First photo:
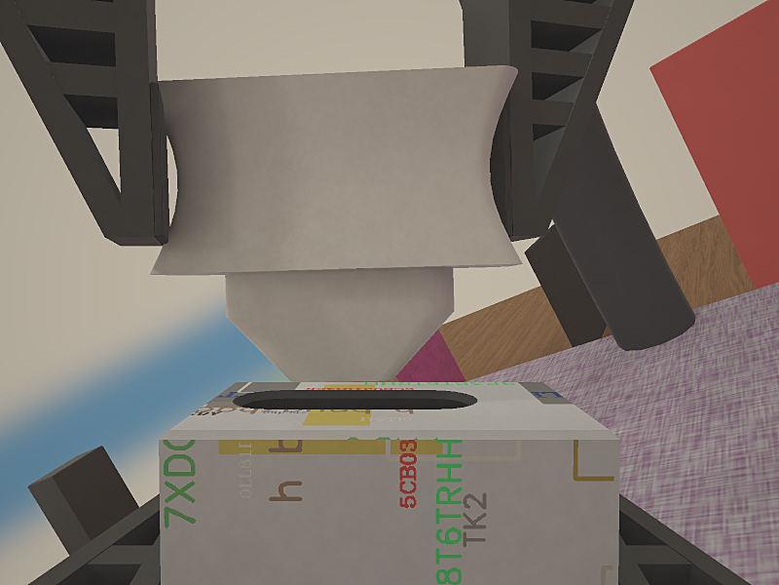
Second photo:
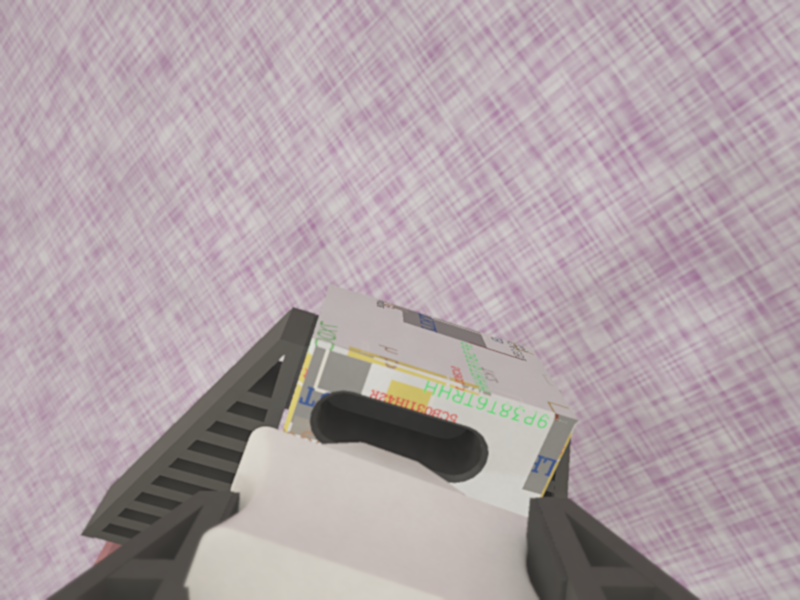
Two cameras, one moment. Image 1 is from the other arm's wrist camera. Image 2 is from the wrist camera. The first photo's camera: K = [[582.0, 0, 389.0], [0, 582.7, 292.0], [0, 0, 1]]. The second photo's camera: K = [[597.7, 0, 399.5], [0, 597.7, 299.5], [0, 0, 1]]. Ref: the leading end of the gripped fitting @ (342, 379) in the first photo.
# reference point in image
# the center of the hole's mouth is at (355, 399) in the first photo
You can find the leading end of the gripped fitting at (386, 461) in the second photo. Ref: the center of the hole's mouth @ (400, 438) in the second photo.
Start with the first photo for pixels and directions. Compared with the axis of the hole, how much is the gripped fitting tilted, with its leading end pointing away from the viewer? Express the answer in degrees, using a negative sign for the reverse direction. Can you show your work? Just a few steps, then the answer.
Leading end at (342, 379)
30 mm back along its center line: (335, 142)
If it were straight, that would be at (341, 141)
The difference has a component of 1.0 px away from the viewer
At about 1.78 px/mm, that's 1.0 / 1.78 = 0.6 mm
Its tail end leans asin(0.6 / 30) = 1° that way, so its leading end points toward the viewer
Answer: -1
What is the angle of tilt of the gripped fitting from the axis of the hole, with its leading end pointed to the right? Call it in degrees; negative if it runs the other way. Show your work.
Leading end at (342, 379)
30 mm back along its center line: (335, 142)
If it were straight, that would be at (341, 141)
The difference has a component of 6.2 px to the left
At about 7.94 px/mm, that's 6.2 / 7.94 = 0.8 mm
Its tail end leans asin(0.8 / 30) = 2° that way, so its leading end points to the right
Answer: +2
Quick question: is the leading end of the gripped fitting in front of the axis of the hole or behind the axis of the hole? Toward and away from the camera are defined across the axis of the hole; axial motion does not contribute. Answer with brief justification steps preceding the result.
The first photo: leading end at (342, 379), hole at (355, 399)
The second photo: leading end at (386, 461), hole at (400, 438)
Let g be the gap along the axis, d the offset away from the first photo's camera, and s the offset to the right in the first photo
s ≈ -1.8 mm
In the first photo it looks 2.5 mm out along the axis: 0.98 g + 0.21 d = 2.5
In the second photo it looks 3.8 mm out along the axis: 0.5 g - 0.82 d + 0.27 s = 3.8
Solving: g = 3.2 mm, d = -3.2 mm
Answer: in front
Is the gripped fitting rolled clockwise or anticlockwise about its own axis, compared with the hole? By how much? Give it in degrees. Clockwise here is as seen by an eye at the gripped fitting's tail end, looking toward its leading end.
3° clockwise
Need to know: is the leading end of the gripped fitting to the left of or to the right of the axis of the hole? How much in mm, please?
1.8 mm left
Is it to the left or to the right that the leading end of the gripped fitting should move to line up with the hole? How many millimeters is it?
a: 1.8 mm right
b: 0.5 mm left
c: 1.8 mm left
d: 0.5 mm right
a
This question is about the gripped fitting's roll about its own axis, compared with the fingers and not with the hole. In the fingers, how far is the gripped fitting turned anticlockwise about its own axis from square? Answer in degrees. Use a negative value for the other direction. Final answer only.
-20
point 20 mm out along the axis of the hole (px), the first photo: (355, 248)
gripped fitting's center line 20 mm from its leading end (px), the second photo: (384, 538)
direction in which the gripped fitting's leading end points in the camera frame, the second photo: [-0.01, -0.27, 0.96]
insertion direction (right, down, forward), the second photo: [-0.03, -0.29, 0.96]
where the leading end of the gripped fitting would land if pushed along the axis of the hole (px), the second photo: (386, 451)
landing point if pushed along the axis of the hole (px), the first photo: (342, 404)
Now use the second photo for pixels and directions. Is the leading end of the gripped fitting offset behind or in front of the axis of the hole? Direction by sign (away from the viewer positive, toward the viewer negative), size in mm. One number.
+2.5
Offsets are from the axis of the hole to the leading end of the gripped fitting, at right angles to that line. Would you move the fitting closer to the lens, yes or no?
Yes
